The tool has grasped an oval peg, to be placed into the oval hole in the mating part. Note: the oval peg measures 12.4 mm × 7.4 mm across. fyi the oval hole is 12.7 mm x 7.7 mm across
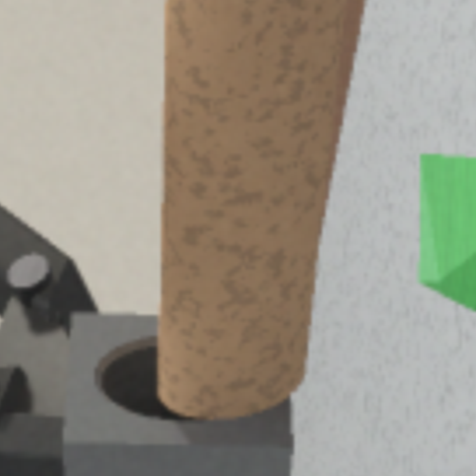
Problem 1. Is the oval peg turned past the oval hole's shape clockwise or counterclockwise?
counterclockwise

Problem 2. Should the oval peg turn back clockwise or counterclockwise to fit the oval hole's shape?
clockwise

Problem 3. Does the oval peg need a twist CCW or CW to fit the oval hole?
It needs an 18.2° twist CW.

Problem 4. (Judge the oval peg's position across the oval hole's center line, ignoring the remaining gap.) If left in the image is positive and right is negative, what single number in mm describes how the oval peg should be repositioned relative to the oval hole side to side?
+4.4 mm

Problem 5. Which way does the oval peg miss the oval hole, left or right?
right
